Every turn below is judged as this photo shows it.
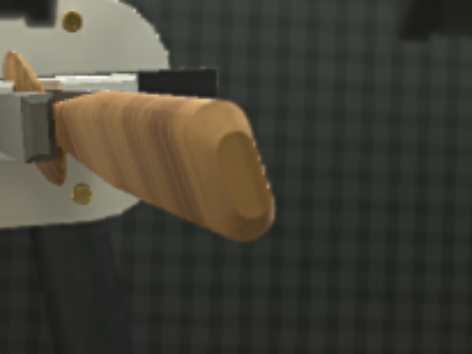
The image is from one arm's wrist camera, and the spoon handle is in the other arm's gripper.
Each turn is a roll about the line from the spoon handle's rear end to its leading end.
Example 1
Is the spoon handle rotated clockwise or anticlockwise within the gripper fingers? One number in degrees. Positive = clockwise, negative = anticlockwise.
-16
